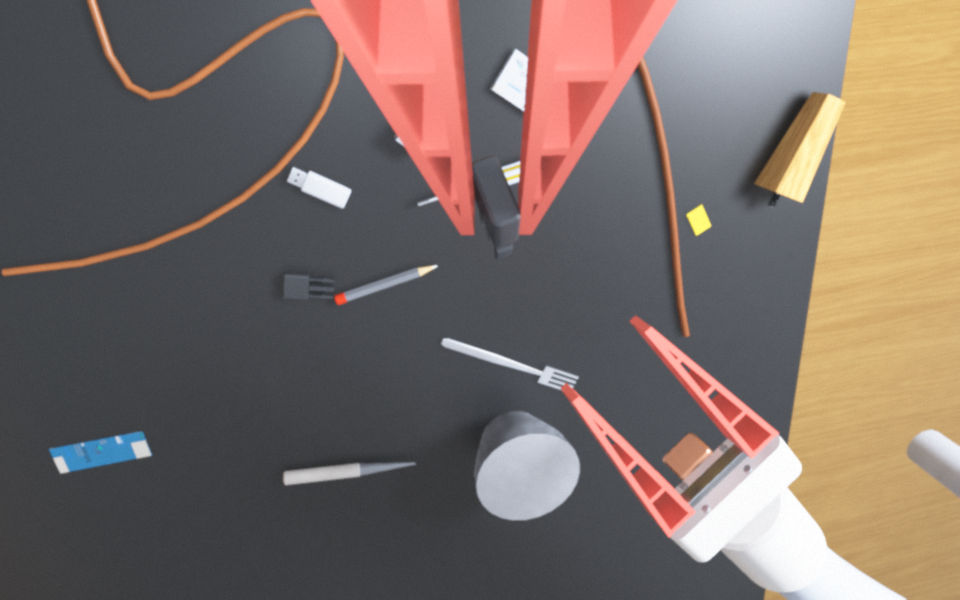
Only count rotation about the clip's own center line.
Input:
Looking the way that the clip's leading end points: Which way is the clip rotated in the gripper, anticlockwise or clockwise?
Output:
Anticlockwise
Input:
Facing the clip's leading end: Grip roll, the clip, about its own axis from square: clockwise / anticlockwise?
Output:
Clockwise
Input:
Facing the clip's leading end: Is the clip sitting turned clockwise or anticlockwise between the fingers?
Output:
Clockwise
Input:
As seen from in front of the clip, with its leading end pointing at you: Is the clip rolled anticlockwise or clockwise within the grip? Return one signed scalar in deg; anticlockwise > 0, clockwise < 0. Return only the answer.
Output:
-21
